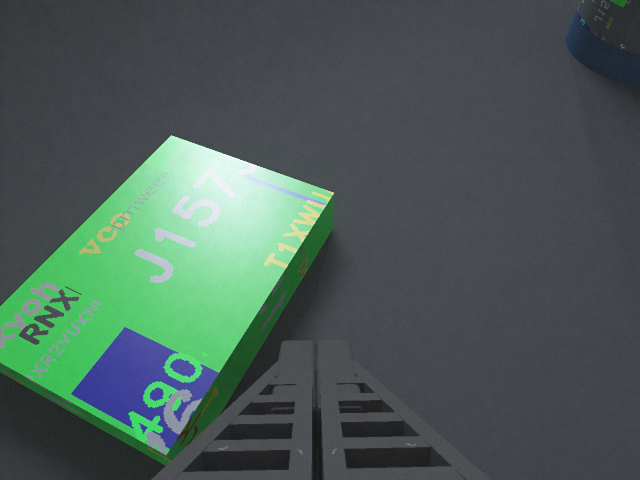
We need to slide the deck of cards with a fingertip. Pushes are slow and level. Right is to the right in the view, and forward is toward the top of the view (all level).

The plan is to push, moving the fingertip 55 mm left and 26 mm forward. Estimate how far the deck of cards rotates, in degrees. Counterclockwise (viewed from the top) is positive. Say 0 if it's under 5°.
-27

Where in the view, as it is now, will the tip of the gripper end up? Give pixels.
(139, 290)

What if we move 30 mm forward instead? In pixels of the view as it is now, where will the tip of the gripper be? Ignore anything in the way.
(316, 280)

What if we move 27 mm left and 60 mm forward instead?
(241, 208)
